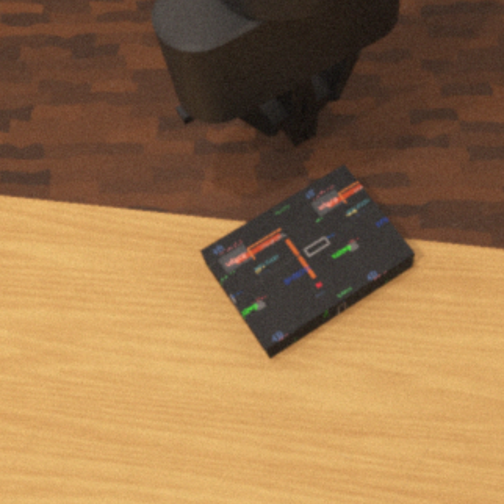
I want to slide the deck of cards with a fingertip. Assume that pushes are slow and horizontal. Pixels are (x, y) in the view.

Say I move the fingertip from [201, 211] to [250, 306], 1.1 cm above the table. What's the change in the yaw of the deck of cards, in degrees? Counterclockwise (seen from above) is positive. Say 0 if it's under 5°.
38
